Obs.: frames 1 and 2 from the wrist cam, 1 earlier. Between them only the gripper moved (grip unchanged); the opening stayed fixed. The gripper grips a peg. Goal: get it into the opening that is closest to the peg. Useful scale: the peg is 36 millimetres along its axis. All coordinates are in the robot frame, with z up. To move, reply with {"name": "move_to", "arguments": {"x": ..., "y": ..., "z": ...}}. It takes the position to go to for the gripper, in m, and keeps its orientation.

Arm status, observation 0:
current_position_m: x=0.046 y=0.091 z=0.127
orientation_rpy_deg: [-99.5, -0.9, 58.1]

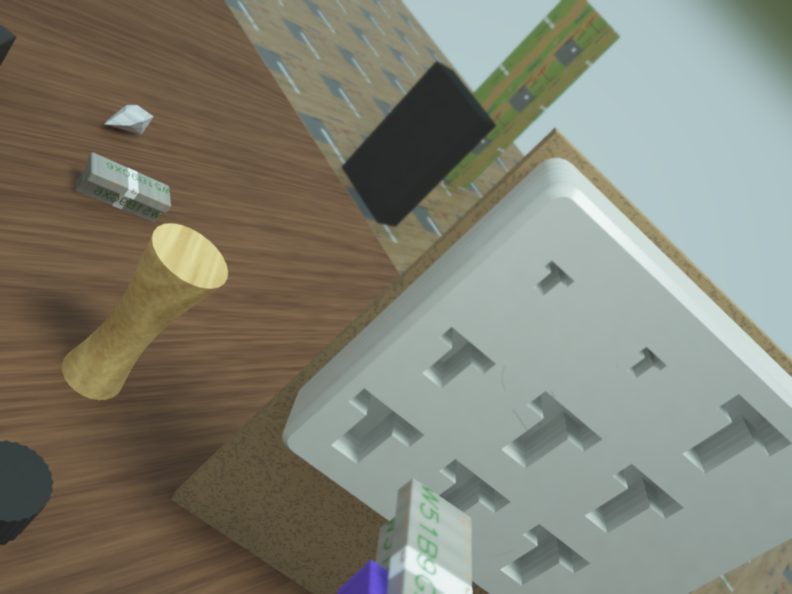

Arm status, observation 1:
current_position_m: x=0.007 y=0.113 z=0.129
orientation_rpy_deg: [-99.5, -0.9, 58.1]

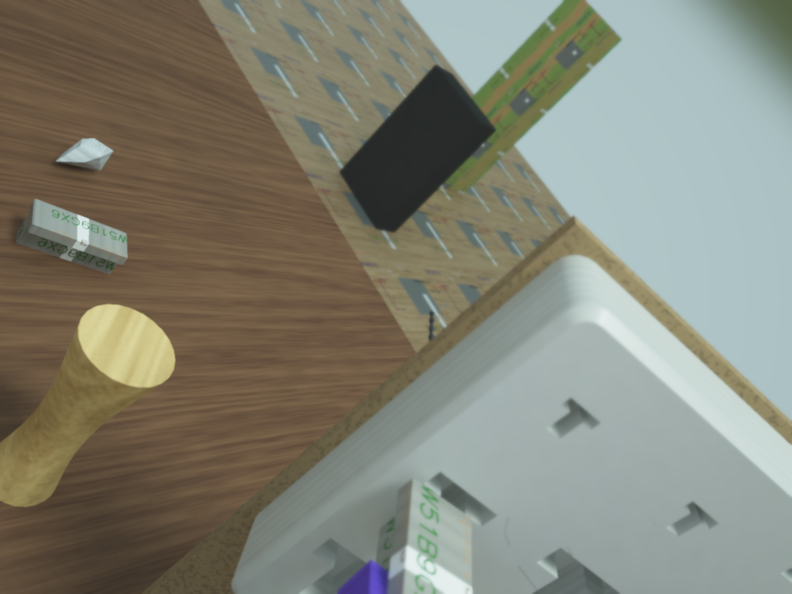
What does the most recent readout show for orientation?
[-99.5, -0.9, 58.1]
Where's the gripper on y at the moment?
0.113
